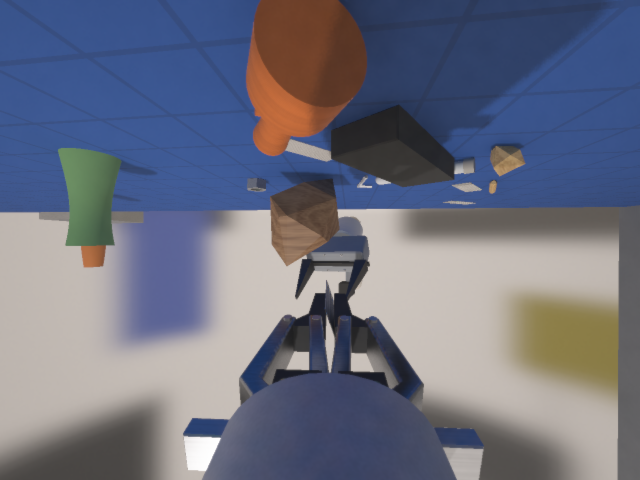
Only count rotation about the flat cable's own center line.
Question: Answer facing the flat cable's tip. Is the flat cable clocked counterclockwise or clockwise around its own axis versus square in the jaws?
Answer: clockwise
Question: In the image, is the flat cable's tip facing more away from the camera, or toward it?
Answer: away
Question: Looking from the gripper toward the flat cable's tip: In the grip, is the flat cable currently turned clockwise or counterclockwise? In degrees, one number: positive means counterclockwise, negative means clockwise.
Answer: 18
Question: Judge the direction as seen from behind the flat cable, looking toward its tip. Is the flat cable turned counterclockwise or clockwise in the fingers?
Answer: counterclockwise
